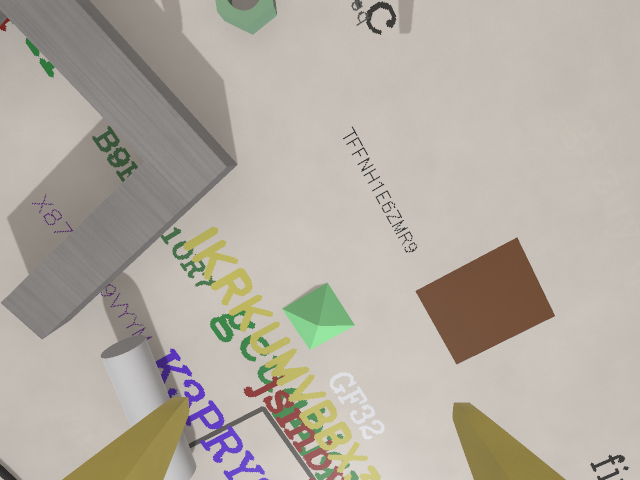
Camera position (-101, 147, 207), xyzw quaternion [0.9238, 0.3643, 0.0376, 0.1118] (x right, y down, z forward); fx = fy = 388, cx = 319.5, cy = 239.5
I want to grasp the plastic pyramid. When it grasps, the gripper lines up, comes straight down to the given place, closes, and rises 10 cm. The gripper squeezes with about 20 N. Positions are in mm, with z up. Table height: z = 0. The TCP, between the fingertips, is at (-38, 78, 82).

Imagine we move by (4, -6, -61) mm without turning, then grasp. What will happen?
The fingers miss it, and close on air.

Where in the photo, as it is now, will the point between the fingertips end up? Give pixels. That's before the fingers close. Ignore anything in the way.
(319, 341)

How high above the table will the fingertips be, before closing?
22 mm

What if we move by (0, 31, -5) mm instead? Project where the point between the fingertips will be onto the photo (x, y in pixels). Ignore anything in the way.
(378, 344)
